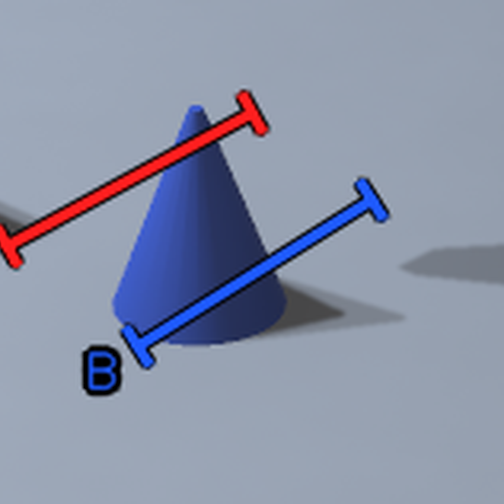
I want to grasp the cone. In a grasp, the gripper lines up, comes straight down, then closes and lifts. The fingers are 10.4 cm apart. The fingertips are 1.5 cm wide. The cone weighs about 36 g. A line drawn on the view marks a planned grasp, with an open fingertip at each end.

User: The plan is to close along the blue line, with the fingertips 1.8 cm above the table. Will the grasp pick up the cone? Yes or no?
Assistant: No
